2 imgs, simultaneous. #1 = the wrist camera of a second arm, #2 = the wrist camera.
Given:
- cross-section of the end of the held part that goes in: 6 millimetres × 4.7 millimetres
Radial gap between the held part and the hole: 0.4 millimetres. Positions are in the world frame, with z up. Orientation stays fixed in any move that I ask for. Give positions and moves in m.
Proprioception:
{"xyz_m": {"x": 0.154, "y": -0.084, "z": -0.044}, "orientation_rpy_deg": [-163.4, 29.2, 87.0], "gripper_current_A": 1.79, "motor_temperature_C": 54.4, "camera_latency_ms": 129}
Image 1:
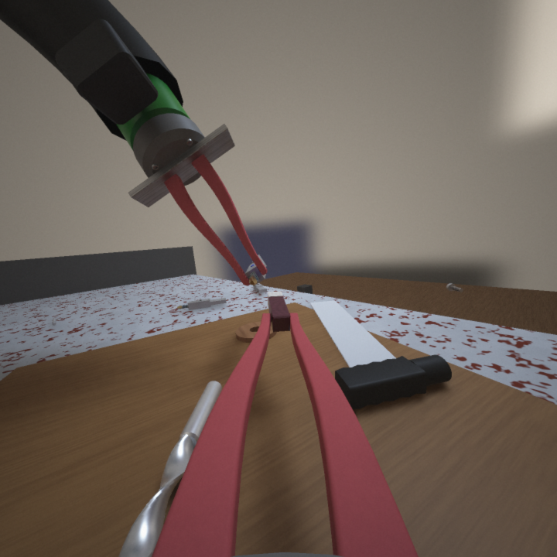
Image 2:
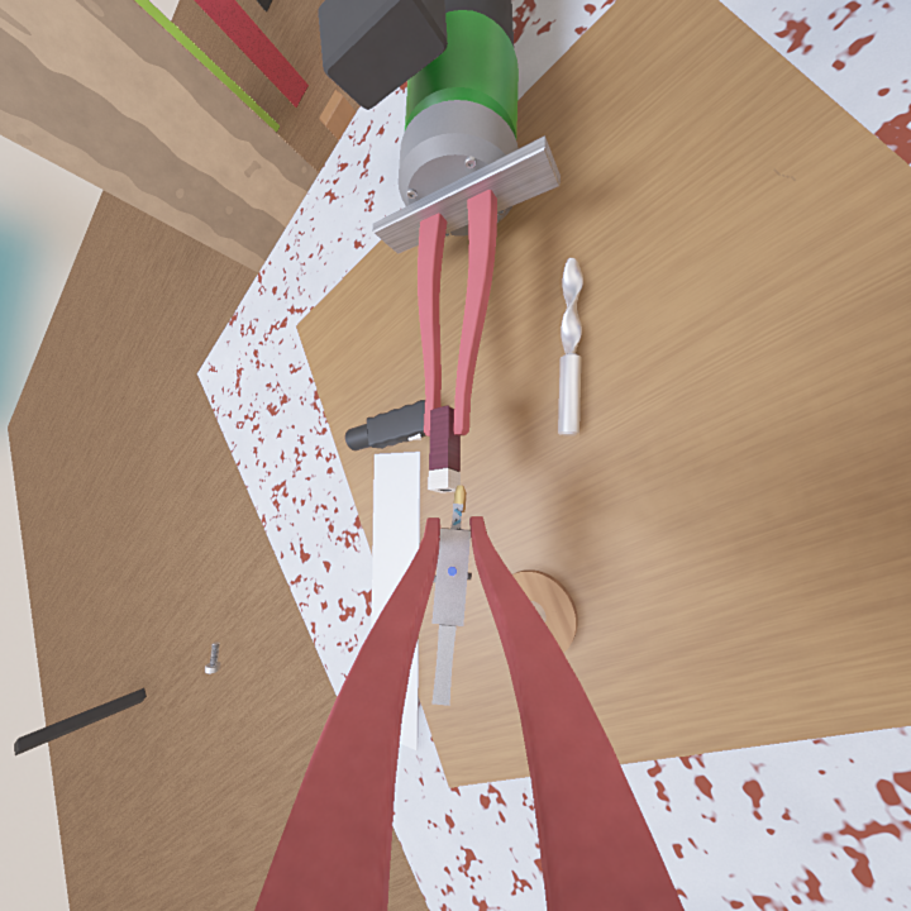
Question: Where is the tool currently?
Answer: {"x": 0.154, "y": -0.084, "z": -0.044}
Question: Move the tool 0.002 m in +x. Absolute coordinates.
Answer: {"x": 0.156, "y": -0.084, "z": -0.044}
